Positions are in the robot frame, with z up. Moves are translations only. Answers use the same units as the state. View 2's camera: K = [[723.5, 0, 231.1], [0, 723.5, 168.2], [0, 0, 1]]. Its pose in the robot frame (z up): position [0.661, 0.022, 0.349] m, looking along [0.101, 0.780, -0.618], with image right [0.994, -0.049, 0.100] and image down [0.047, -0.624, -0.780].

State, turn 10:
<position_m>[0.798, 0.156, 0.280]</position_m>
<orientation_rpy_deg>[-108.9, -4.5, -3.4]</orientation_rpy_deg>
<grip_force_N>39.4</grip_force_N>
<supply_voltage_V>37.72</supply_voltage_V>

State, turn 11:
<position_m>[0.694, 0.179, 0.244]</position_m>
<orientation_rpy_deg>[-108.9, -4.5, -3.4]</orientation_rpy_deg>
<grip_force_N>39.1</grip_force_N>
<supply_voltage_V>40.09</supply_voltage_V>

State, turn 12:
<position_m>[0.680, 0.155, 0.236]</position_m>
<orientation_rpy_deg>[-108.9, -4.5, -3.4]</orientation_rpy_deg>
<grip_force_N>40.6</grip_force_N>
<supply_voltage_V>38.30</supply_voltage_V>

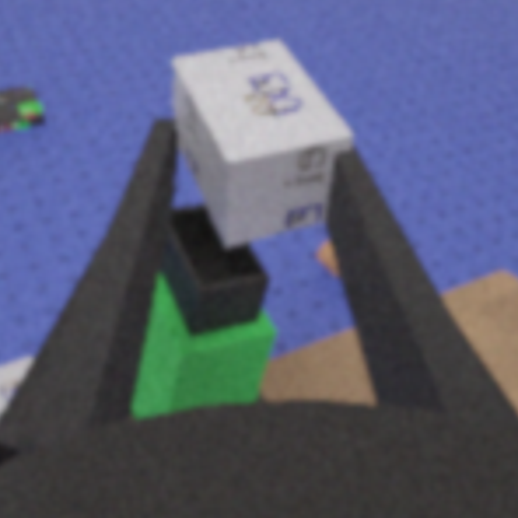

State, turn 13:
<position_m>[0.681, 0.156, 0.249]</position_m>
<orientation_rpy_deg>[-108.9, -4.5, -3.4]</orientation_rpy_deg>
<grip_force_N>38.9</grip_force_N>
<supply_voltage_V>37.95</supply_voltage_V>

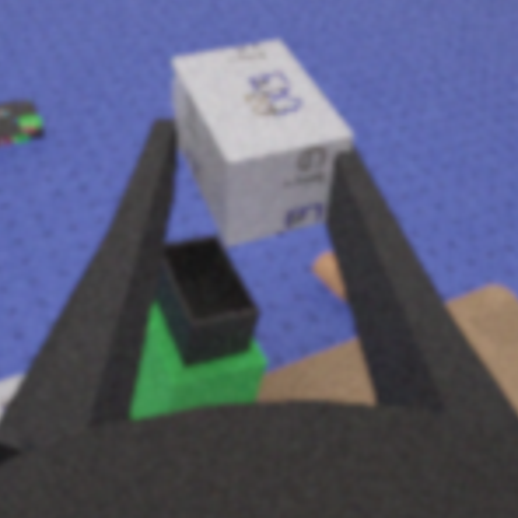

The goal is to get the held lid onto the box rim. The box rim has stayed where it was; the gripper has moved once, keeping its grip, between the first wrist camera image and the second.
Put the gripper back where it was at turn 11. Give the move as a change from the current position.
[0.013, 0.023, -0.005]
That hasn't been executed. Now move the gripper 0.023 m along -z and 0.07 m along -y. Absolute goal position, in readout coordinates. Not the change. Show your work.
Now at [0.681, 0.156, 0.249]
Move by [0.000, -0.070, -0.023]
x: 0.681 + 0.000 = 0.681
y: 0.156 - 0.070 = 0.086
z: 0.249 - 0.023 = 0.226
Final answer: [0.681, 0.086, 0.226]
